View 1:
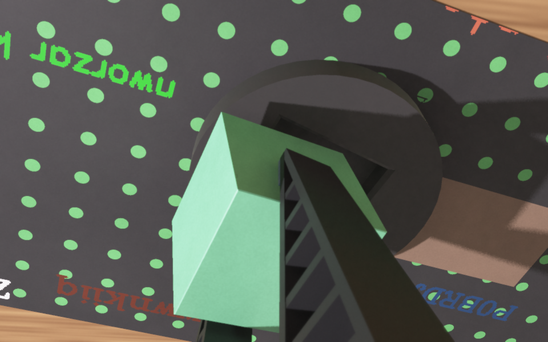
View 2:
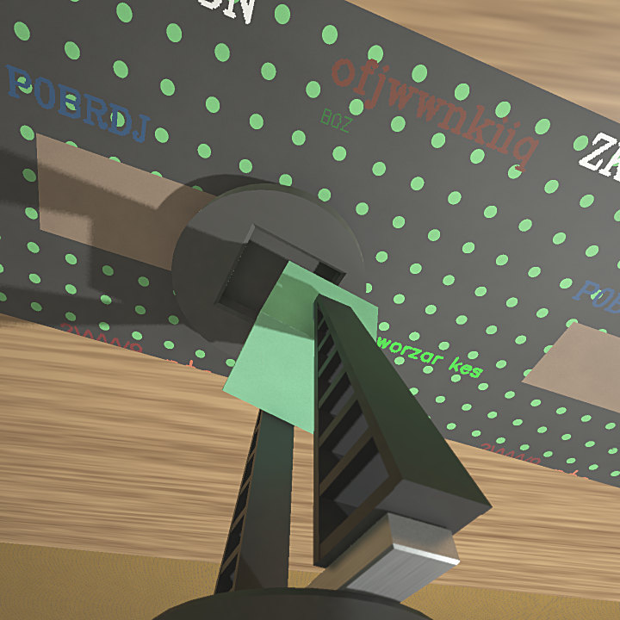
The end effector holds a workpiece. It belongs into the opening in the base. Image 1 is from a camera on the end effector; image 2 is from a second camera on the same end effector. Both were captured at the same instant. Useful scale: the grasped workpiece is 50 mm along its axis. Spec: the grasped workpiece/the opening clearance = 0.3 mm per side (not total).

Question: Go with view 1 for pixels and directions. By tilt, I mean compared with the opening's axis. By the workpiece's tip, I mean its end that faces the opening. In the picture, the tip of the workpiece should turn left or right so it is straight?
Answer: right
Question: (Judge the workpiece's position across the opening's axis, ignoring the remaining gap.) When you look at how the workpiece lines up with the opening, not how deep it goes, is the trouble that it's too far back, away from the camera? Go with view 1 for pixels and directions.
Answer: No
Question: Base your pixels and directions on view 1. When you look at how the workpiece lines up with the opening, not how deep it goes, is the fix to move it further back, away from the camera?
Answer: Yes
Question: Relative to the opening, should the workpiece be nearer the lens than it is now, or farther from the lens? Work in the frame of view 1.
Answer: Farther
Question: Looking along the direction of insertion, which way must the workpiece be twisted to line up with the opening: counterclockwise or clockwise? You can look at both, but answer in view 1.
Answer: clockwise
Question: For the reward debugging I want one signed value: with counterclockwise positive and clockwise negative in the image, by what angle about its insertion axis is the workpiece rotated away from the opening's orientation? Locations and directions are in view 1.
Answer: 3°
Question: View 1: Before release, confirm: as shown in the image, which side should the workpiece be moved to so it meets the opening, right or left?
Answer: Right
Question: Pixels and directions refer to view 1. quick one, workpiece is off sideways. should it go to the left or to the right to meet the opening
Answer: to the right
